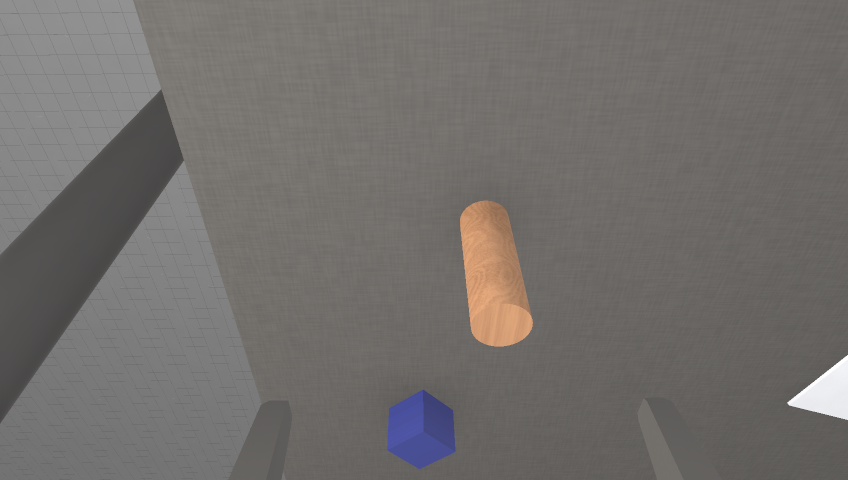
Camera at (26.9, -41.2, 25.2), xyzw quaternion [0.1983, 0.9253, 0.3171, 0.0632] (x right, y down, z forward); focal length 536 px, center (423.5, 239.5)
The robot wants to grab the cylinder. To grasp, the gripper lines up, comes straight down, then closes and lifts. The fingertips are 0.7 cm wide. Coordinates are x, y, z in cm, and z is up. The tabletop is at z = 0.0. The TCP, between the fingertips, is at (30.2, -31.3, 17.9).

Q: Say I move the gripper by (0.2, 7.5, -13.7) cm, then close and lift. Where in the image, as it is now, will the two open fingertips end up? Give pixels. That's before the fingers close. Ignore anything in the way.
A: (418, 256) and (573, 255)

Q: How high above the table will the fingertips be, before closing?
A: 4.2 cm

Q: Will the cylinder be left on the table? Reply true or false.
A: false

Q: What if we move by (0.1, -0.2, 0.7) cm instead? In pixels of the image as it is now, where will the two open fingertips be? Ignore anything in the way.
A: (275, 430) and (646, 427)

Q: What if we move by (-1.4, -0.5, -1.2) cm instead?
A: (337, 337) and (678, 334)

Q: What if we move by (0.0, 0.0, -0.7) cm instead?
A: (296, 382) and (630, 379)
